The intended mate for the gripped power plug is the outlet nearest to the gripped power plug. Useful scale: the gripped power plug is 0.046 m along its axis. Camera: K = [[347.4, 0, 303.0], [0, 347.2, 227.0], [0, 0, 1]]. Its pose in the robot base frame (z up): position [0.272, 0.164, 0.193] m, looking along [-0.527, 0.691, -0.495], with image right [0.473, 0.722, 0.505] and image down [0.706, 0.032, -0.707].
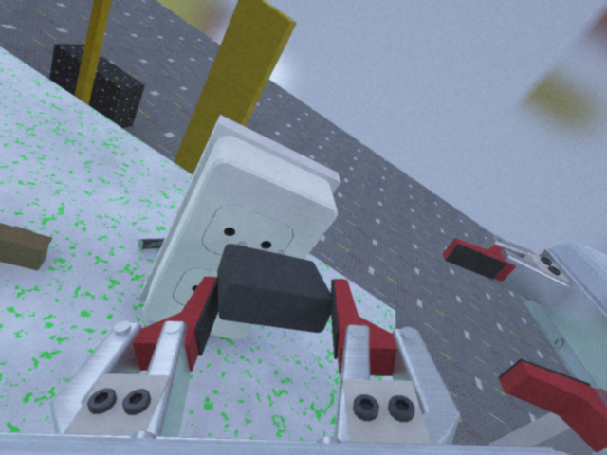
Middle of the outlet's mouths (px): [248, 238]
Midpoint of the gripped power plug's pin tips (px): [261, 248]
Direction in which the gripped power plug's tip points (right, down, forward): [-0.24, -0.40, 0.88]
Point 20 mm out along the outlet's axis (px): [247, 268]
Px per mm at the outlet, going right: 2.1
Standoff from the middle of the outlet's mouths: 7.8 mm
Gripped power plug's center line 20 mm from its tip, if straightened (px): [262, 280]
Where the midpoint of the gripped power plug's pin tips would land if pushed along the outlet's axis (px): [261, 238]
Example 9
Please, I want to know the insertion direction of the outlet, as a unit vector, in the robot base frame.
[-0.90, 0.44, 0.00]
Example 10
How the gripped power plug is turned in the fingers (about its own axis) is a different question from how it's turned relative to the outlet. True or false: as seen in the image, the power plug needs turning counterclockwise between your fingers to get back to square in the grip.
True
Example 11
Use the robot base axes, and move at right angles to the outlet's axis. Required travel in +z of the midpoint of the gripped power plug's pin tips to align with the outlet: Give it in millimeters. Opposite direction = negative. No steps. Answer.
-3.0
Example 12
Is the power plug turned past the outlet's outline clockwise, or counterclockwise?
counterclockwise
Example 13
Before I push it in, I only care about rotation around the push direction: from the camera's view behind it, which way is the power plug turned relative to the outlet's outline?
Counterclockwise
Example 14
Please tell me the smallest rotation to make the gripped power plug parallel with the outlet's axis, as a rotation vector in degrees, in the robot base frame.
[7, 14, 0]
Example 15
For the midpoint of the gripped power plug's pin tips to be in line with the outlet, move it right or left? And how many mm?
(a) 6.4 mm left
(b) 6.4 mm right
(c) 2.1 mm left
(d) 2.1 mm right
a
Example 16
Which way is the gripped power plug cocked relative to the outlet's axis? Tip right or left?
Left
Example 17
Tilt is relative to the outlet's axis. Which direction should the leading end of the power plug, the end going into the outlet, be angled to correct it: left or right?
right
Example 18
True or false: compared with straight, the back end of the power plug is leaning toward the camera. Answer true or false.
true
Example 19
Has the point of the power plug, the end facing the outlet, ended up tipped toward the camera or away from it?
Away from it
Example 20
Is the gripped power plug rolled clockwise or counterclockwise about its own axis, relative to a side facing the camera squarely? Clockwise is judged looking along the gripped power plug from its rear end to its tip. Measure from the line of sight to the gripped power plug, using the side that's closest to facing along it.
Clockwise
